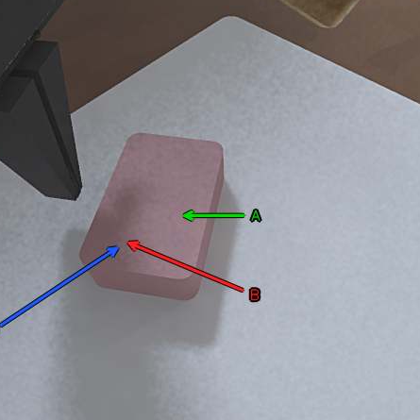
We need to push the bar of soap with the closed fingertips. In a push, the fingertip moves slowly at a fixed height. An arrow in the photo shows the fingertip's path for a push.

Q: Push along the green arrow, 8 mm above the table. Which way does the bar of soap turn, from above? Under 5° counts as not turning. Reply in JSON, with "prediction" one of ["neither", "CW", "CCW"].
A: {"prediction": "neither"}
